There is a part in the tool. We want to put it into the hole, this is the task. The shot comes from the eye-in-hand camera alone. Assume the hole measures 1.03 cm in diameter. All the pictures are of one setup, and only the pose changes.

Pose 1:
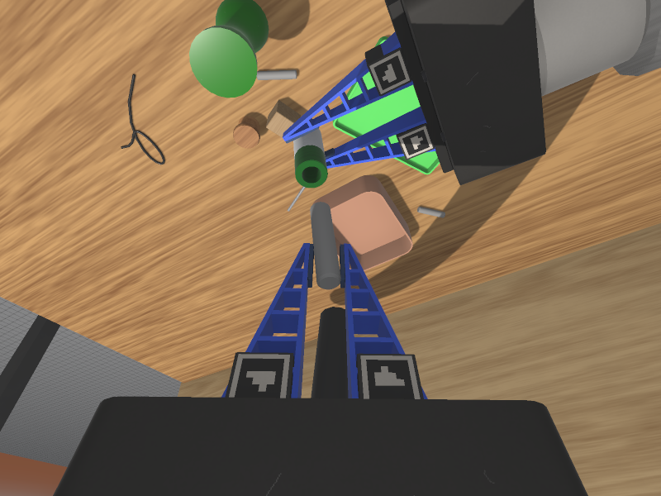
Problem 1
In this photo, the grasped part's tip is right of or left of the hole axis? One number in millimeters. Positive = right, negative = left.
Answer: +2.2

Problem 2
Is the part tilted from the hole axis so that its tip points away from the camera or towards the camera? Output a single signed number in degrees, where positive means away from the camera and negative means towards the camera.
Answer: 0

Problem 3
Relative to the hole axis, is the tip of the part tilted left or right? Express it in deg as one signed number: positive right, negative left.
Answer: 0
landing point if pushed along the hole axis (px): (316, 178)
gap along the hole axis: 25.5 mm

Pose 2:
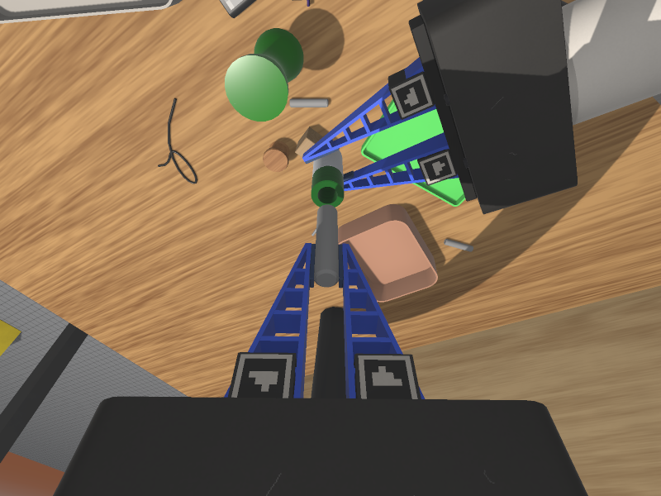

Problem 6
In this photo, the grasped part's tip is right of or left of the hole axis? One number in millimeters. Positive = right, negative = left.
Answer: 0.0

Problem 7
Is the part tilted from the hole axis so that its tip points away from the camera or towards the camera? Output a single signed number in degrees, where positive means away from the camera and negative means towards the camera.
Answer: 0

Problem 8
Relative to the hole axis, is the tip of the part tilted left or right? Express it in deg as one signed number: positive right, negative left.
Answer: 0
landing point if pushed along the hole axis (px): (327, 195)
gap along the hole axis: 15.1 mm
